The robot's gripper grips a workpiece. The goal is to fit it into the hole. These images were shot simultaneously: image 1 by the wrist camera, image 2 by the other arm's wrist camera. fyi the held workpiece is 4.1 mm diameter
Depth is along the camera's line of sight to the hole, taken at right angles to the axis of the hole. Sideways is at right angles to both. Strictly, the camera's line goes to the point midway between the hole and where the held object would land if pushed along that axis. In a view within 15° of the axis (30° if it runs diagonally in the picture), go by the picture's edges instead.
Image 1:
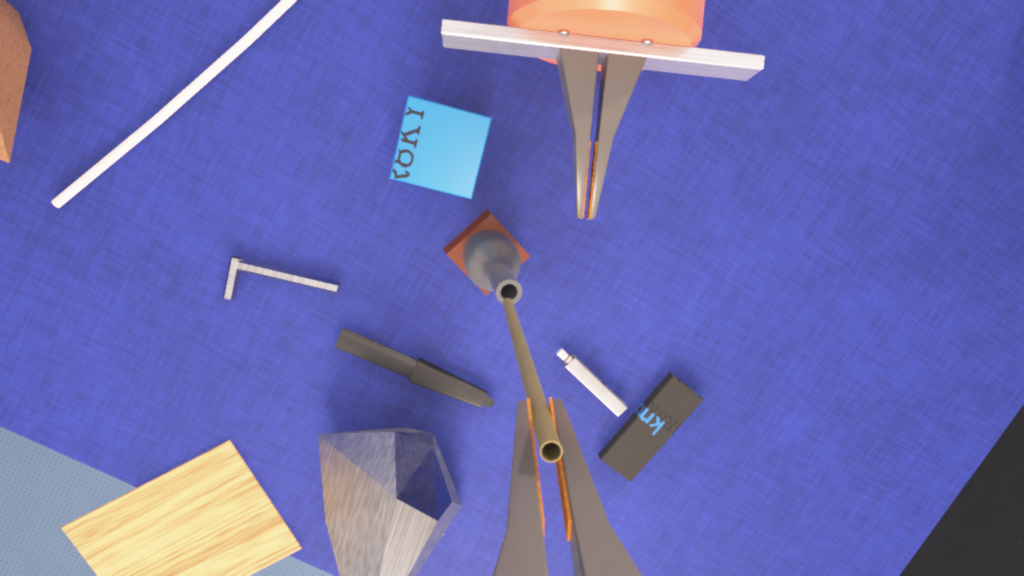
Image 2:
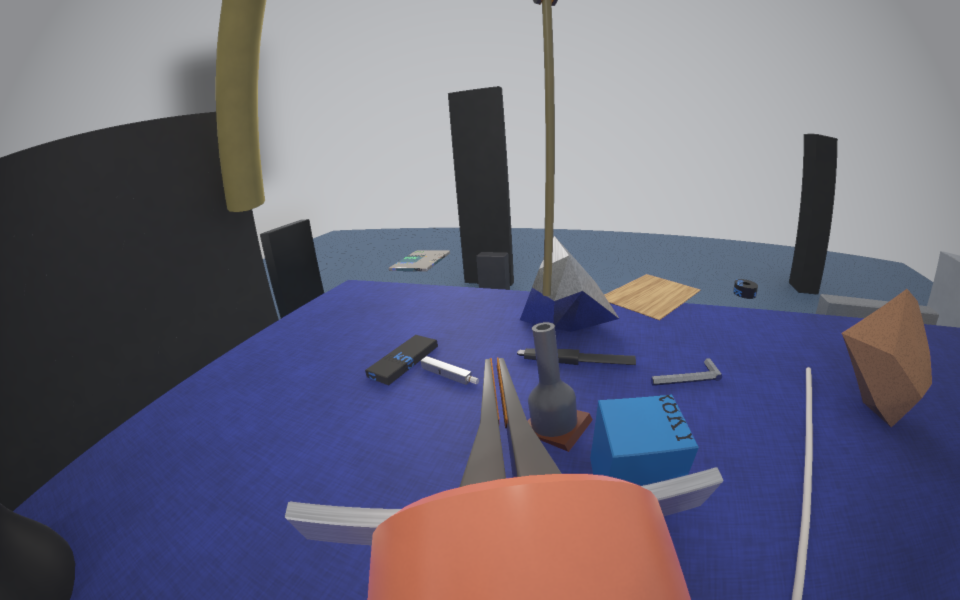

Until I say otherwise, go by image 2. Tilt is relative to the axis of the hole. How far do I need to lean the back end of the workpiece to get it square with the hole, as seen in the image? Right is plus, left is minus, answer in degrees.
-9°
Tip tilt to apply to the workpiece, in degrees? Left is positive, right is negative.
-9°
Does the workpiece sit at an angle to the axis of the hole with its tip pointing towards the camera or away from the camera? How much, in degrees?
Away, 7°
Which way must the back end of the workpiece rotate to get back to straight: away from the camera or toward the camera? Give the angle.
Away from the camera, 7°
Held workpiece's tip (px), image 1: [507, 302]
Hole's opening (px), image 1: [509, 292]
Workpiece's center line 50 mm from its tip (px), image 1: [515, 328]
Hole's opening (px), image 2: [543, 327]
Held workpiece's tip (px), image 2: [546, 294]
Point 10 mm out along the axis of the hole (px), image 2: [540, 308]
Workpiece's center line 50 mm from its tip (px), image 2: [549, 192]
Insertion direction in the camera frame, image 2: [0.18, 0.94, 0.30]
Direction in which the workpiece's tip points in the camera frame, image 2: [0.03, 0.90, 0.44]
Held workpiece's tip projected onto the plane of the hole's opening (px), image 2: [550, 326]
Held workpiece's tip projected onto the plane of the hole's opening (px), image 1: [501, 289]
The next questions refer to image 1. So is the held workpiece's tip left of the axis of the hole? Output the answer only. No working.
Yes
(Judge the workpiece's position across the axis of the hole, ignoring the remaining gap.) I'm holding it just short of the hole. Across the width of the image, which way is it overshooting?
To the left.
